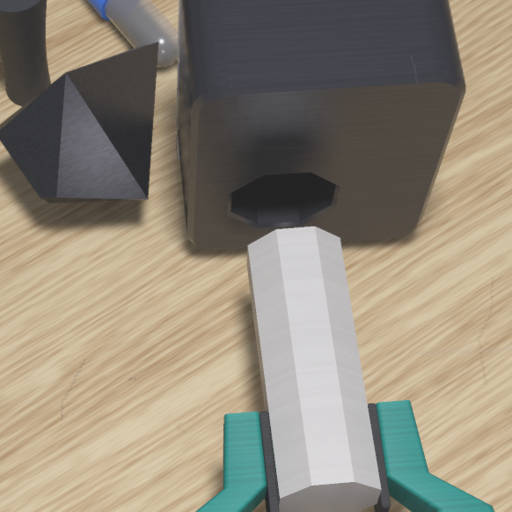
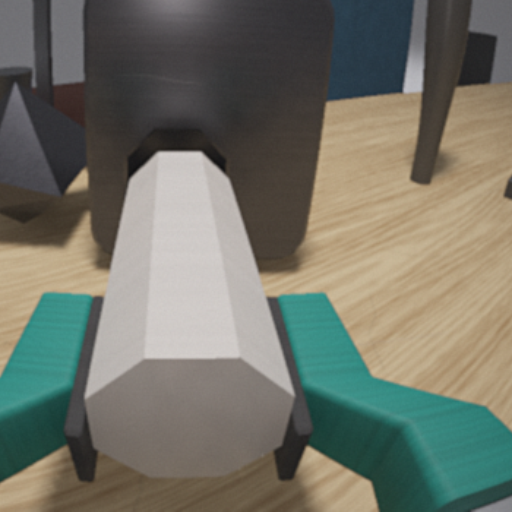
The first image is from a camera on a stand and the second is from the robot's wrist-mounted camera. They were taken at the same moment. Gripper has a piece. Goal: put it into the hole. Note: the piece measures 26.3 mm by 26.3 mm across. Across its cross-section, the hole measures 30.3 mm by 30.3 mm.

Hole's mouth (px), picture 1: [283, 201]
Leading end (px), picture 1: [292, 251]
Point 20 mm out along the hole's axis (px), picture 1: [290, 262]
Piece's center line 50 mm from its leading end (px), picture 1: [316, 412]
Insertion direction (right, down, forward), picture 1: [-0.07, -0.89, 0.45]
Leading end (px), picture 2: [179, 198]
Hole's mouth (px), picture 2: [176, 178]
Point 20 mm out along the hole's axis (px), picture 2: [176, 209]
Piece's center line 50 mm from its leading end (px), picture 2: [184, 313]
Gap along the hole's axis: 17 mm
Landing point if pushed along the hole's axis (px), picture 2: [178, 172]
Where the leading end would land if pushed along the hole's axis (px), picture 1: [285, 197]
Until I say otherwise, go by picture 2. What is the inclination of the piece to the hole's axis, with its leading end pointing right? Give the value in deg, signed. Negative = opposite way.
0
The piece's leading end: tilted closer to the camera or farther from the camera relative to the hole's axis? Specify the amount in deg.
Farther, 3°
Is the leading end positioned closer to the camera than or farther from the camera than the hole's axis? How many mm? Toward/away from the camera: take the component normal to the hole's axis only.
Closer, 2 mm
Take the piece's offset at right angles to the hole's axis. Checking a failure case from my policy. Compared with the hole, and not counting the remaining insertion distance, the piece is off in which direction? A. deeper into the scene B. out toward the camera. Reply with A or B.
B
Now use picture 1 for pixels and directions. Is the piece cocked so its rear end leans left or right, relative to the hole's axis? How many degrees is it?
Right, 1°
